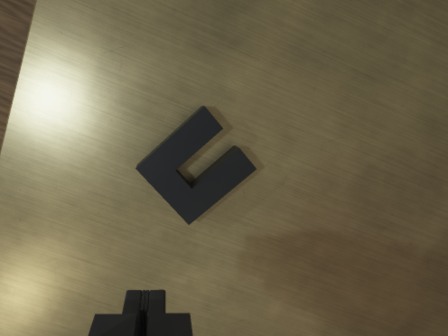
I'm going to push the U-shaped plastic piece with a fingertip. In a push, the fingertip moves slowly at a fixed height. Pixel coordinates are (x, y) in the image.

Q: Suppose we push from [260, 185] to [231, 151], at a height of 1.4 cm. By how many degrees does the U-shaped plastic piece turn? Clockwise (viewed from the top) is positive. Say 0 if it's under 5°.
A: -29
